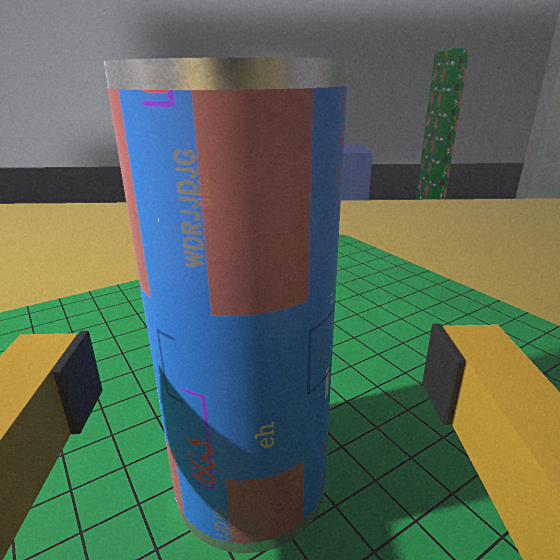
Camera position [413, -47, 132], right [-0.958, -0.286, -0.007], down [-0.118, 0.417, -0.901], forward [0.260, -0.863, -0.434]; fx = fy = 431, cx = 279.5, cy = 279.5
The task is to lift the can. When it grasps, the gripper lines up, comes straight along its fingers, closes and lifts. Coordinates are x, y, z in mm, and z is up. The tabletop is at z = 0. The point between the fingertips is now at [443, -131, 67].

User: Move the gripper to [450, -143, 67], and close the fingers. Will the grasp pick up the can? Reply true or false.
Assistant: true

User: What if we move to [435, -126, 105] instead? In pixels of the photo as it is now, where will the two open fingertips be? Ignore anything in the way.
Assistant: [77, 221] and [494, 215]

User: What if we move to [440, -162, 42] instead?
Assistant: [178, 370] and [424, 364]

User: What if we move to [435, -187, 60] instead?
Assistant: [219, 292] and [445, 288]

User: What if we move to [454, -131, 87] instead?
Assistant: [40, 284] and [388, 277]

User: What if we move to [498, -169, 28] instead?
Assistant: [59, 364] and [267, 359]
